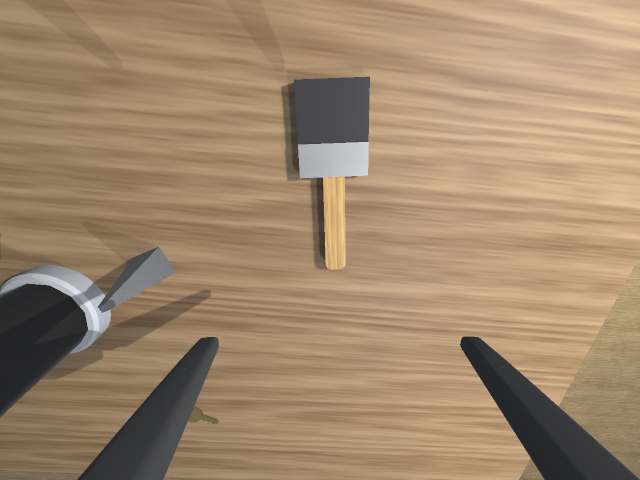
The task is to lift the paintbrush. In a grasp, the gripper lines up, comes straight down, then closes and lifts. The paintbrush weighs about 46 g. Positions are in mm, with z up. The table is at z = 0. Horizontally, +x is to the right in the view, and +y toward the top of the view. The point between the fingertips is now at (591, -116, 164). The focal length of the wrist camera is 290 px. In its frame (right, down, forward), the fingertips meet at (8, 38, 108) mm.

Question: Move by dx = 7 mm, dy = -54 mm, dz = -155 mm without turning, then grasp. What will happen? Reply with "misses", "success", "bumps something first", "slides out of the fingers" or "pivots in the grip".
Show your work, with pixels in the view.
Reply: Open fingertips: (284, 275) and (380, 275)
Their height above the table: 9 mm
Way in: clear.
Between the pads: nothing. They close 4 mm to the side of it.
Answer: misses

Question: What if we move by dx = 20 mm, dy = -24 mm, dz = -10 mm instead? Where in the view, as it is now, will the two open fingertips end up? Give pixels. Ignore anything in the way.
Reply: (278, 370) and (485, 369)

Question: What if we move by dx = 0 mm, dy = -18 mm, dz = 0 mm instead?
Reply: (224, 379) and (452, 378)
